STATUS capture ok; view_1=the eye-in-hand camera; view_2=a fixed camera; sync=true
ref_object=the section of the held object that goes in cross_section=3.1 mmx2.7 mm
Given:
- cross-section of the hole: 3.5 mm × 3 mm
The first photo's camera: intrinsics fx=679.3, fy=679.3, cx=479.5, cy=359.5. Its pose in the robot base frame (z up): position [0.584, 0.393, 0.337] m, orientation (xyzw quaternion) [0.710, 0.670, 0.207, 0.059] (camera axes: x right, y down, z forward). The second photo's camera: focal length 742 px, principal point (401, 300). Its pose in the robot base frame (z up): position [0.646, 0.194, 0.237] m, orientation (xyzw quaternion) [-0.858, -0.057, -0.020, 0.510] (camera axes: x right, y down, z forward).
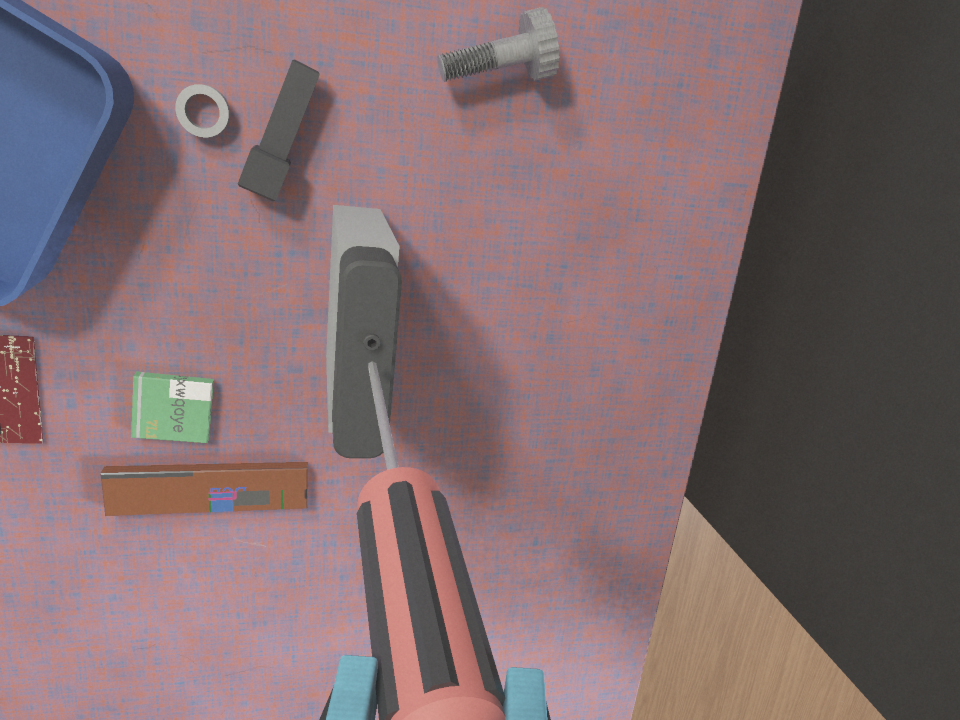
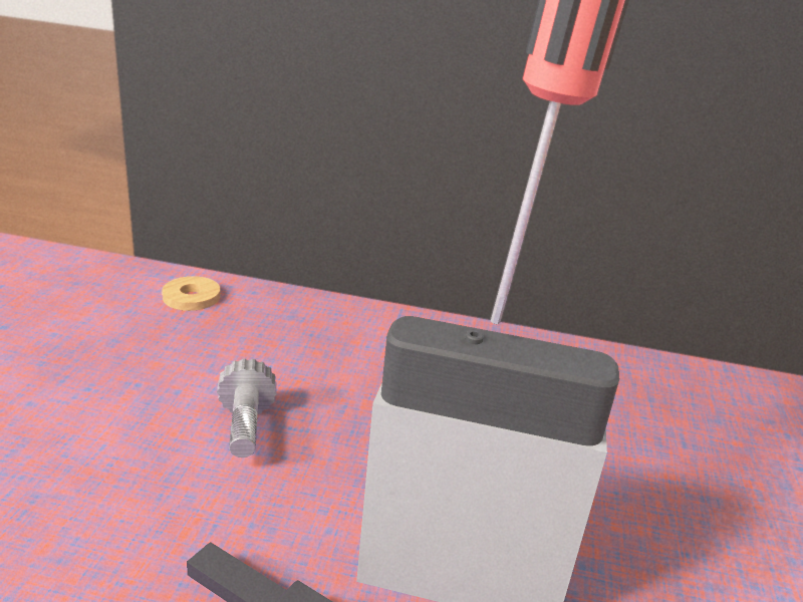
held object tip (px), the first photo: (372, 365)
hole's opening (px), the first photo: (371, 343)
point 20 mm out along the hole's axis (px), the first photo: (376, 364)
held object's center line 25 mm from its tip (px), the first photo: (379, 400)
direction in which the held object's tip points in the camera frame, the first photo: [-0.23, -0.43, 0.87]
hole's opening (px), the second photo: (474, 334)
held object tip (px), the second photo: (495, 322)
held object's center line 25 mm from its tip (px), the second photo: (514, 252)
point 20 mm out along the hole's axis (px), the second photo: (483, 280)
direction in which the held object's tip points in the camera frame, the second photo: [-0.17, 0.87, 0.47]
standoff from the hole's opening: 5.8 mm
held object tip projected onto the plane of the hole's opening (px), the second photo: (492, 337)
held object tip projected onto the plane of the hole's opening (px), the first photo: (370, 358)
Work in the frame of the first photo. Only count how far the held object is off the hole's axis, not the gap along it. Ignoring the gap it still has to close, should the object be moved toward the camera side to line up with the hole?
Yes
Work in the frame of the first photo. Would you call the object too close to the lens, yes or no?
No
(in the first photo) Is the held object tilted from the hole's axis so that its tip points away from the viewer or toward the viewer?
toward
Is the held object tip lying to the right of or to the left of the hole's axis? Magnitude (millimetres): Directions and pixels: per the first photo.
1.4 mm left
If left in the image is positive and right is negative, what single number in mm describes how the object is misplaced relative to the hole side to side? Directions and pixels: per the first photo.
+1.4 mm
